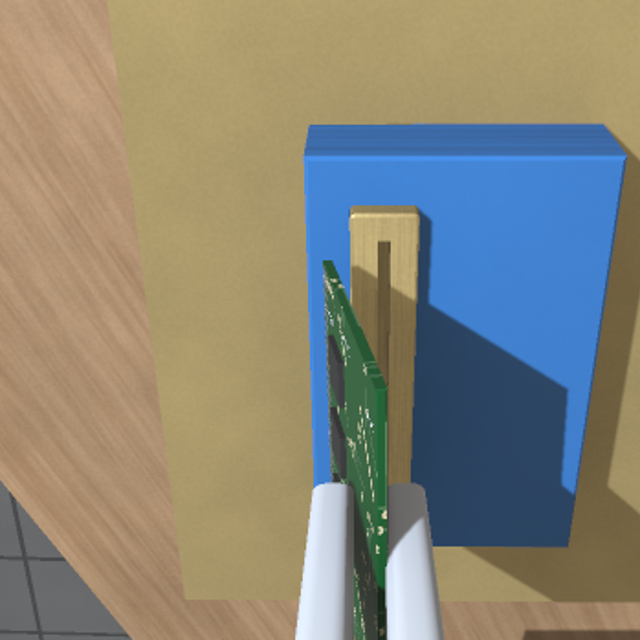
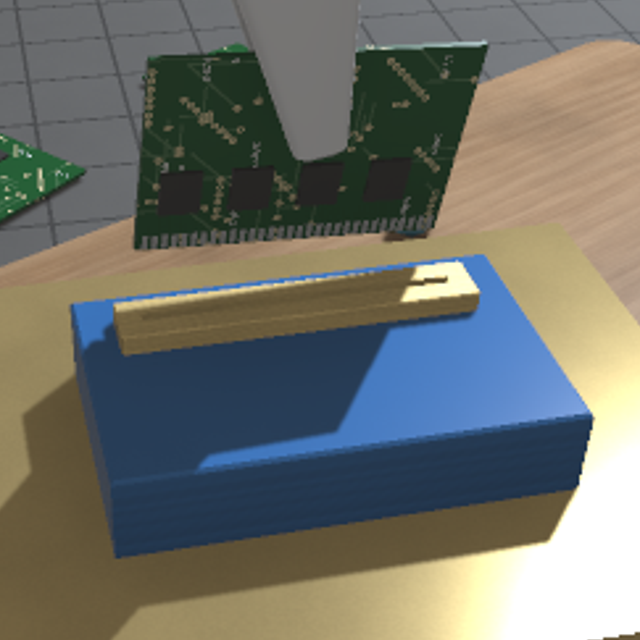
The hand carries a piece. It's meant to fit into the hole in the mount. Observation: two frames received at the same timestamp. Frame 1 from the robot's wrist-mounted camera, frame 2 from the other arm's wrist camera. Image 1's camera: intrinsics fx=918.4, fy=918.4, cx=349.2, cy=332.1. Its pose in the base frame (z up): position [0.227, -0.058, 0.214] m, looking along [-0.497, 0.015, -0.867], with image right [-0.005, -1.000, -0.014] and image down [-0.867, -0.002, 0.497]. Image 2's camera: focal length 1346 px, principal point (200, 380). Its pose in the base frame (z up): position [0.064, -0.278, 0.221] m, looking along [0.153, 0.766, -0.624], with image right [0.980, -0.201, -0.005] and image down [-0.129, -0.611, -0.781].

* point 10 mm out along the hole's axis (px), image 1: (383, 421)

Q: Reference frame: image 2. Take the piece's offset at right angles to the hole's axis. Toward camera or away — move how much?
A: 9.0 mm toward the camera.

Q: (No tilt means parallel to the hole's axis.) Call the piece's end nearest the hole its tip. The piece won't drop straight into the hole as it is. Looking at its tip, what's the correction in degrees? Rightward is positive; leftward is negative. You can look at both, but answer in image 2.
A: +6°
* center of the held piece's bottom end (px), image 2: (286, 237)
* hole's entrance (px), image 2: (297, 297)
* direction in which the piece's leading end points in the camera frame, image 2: [-0.09, 0.66, 0.75]
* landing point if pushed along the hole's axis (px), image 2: (285, 272)
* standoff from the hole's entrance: 8.5 mm
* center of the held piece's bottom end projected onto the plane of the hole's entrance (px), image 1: (333, 392)
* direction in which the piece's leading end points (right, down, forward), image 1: [-0.18, -0.44, 0.88]
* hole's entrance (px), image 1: (382, 391)

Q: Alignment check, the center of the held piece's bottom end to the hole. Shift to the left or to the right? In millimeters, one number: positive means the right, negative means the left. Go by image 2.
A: 2.8

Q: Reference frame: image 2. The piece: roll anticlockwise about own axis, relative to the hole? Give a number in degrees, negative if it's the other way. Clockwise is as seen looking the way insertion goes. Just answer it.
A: 1
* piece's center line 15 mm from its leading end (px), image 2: (297, 181)

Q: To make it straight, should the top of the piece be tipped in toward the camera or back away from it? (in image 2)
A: It should be tipped 10 degrees back away from the camera.

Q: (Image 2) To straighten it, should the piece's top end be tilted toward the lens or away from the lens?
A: Away from the lens, 10 degrees.
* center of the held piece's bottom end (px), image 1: (332, 417)
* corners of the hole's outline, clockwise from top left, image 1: (377, 243), (390, 243), (385, 515), (374, 515)

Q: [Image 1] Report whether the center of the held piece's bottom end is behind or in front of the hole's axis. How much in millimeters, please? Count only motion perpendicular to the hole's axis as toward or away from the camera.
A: behind, 0.3 mm

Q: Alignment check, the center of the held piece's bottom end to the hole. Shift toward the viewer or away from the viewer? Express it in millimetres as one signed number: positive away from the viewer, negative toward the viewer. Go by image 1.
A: -0.3
